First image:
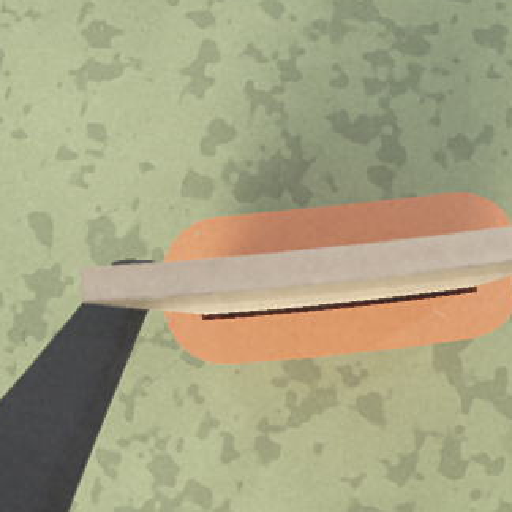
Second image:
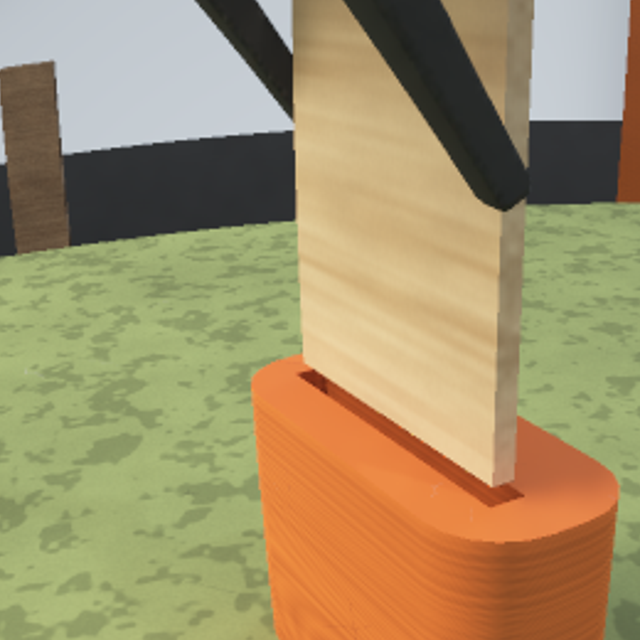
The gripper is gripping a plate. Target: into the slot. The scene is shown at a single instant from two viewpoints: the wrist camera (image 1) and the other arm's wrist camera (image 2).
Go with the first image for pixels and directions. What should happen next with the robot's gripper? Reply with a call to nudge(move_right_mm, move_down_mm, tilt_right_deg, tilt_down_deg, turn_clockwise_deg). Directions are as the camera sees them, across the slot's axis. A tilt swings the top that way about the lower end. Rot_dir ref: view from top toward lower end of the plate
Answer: nudge(0.0, 0.0, 0, 0, 0)
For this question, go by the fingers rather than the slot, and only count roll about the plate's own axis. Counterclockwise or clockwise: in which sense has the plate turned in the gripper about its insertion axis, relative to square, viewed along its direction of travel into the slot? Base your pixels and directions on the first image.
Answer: Counterclockwise
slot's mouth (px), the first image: [338, 294]
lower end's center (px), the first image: [338, 293]
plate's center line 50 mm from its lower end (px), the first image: [340, 273]
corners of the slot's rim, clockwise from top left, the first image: [199, 291], [473, 263], [477, 292], [202, 320]
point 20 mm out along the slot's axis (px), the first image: [339, 288]
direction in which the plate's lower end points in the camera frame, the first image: [0.01, 0.29, 0.96]
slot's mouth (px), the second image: [396, 426]
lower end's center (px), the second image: [396, 415]
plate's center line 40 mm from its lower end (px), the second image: [393, 92]
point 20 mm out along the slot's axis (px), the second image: [394, 274]
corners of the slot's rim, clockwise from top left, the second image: [295, 373], [325, 366], [525, 495], [490, 508]
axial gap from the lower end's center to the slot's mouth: 1.6 mm
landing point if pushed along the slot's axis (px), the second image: [396, 426]
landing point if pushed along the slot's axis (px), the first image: [338, 293]
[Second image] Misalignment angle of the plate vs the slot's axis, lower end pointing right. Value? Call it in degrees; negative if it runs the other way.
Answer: 0
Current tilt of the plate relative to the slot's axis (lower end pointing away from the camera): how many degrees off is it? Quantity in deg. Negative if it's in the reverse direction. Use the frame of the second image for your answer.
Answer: 0
